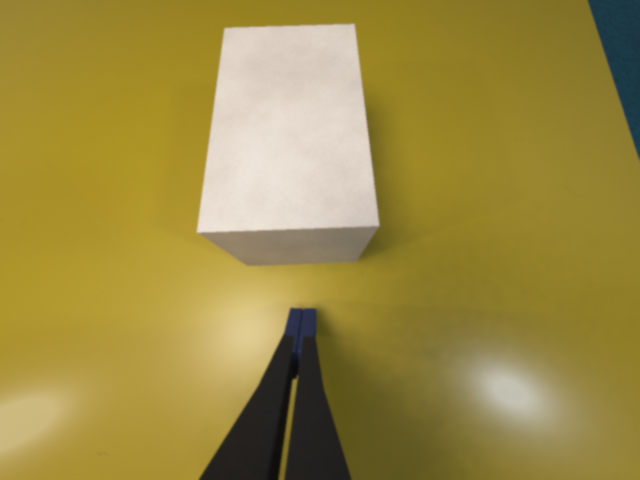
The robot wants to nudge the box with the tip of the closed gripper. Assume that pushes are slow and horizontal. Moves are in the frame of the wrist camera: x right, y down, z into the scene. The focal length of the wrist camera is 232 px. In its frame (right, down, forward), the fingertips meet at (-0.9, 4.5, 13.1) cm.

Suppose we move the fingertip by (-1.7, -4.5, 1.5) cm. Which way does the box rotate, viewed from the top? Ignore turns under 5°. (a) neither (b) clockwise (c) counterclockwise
b

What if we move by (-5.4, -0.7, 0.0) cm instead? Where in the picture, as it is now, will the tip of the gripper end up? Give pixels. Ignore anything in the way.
(207, 307)

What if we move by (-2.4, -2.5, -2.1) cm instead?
(248, 282)
